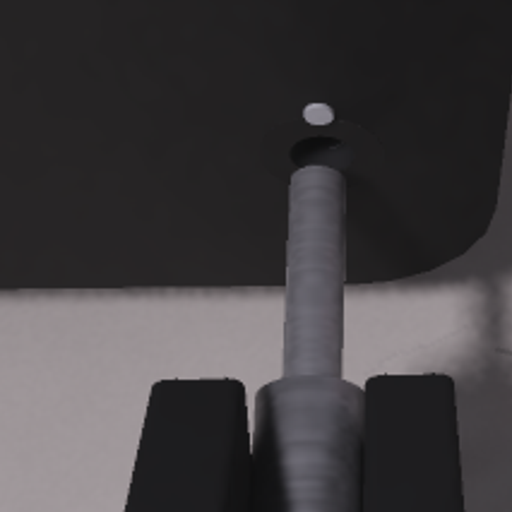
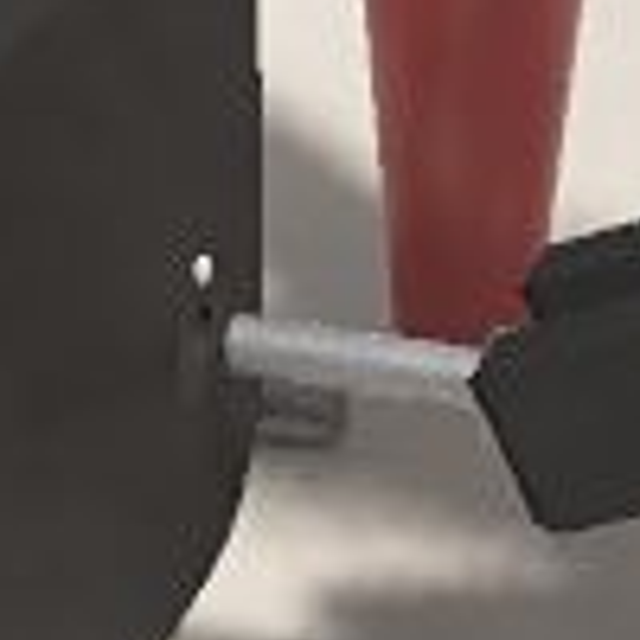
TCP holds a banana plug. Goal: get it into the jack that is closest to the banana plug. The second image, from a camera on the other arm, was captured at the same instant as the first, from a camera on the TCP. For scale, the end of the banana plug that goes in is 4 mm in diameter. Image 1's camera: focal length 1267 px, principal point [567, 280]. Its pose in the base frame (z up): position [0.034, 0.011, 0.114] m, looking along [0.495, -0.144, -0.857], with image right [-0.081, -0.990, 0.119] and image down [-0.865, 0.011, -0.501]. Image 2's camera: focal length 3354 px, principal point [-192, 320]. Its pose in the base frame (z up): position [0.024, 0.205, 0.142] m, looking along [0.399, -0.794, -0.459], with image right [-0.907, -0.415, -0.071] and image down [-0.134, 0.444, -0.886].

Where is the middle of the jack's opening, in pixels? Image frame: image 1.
[322, 154]
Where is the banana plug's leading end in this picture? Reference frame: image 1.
[318, 175]
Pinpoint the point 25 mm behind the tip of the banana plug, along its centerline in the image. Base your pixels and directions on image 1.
[308, 499]
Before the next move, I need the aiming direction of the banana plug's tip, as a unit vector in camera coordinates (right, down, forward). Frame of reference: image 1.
[-0.07, -0.87, 0.49]
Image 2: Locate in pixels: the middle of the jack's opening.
[200, 338]
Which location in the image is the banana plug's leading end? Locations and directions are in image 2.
[227, 341]
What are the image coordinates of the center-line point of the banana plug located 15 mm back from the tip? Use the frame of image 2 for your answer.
[446, 375]
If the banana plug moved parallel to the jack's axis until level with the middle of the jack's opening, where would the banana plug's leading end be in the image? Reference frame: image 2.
[199, 338]
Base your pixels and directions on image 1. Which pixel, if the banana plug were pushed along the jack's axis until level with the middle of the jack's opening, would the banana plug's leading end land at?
[318, 153]
